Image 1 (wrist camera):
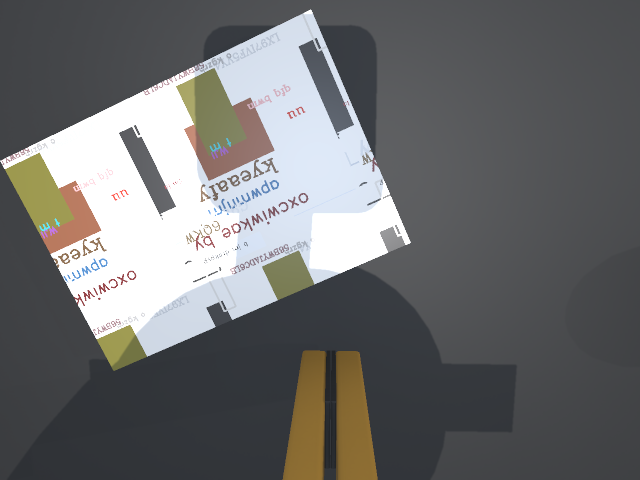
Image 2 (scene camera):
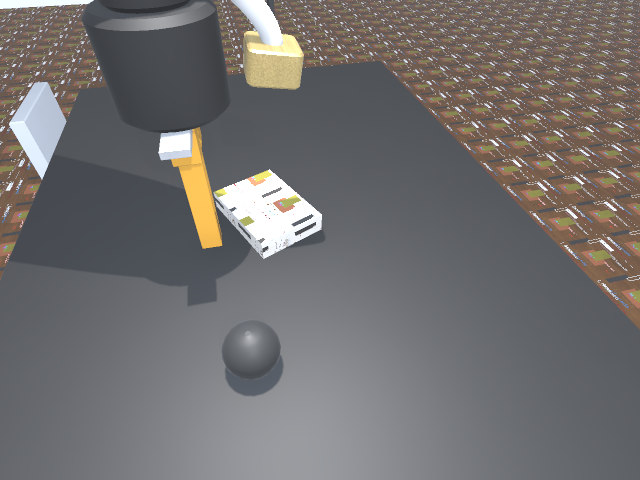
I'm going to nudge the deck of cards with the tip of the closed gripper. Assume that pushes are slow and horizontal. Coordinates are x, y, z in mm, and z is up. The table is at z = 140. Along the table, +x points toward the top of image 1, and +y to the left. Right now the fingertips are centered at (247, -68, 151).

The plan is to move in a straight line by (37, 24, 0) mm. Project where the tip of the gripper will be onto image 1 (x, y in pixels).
(251, 257)

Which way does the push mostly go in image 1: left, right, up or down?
up

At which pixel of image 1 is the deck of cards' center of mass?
(214, 199)

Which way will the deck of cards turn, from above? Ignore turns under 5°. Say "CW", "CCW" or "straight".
straight
